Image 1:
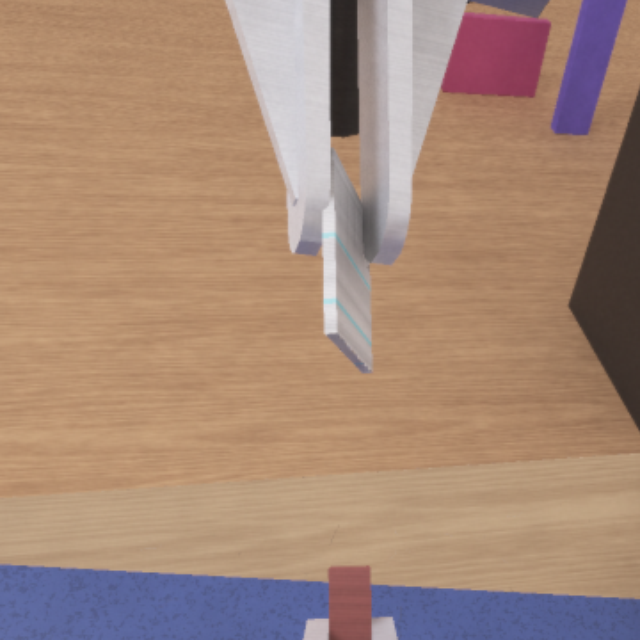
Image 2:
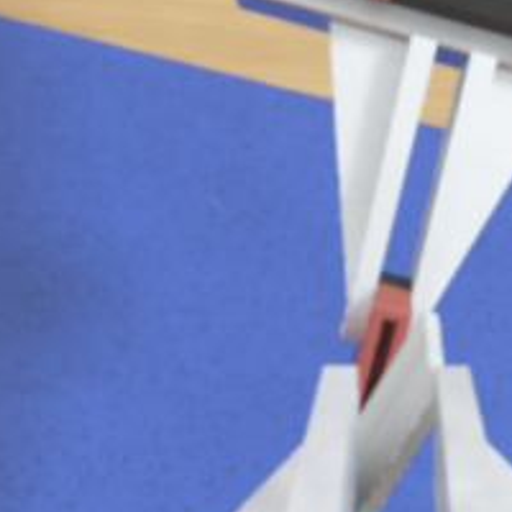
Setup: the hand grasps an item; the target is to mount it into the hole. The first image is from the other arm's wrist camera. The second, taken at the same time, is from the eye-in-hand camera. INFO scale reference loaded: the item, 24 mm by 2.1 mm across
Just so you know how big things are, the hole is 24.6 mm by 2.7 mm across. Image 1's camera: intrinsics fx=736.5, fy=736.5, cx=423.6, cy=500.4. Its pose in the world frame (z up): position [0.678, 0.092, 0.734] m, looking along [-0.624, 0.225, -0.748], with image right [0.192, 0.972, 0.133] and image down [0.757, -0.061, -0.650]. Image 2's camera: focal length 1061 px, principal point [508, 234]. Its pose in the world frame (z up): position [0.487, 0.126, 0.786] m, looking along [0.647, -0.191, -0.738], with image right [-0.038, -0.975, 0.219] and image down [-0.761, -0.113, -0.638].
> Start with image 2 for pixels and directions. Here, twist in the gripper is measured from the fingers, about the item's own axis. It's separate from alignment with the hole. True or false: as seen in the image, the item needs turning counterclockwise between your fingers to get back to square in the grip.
True
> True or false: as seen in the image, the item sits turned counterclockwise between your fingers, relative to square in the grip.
False
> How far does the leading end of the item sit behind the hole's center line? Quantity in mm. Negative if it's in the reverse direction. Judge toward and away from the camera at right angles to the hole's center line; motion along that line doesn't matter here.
-16.5
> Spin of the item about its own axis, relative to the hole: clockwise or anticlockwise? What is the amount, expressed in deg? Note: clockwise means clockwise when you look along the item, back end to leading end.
16° clockwise
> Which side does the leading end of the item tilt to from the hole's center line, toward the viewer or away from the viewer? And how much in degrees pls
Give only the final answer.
0°
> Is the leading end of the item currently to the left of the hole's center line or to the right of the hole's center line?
Right
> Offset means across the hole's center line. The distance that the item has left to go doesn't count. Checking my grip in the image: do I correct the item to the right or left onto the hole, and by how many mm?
Left, 2.7 mm
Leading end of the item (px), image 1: [350, 355]
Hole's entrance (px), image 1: [349, 567]
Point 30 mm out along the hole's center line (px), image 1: [347, 416]
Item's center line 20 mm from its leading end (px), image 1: [348, 247]
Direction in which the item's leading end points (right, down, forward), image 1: [0.03, 0.99, -0.10]
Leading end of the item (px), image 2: [390, 377]
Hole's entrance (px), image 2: [373, 381]
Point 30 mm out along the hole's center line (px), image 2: [368, 454]
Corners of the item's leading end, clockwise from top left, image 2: [425, 308], [437, 315], [356, 444], [344, 438]
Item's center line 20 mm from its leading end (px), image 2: [389, 436]
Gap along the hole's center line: 37.3 mm
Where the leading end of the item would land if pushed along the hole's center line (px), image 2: [393, 299]
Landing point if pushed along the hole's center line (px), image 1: [353, 565]
